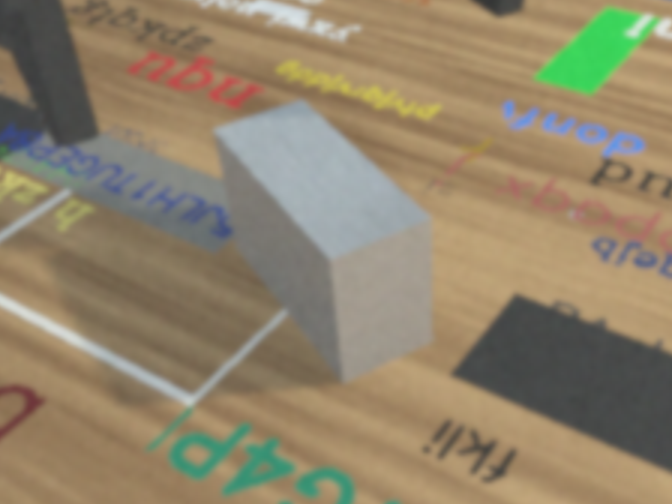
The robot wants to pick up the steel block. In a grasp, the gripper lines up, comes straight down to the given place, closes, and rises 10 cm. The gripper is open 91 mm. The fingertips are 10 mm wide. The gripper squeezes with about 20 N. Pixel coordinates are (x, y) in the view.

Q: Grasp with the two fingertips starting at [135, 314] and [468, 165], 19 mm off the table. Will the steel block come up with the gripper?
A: Yes
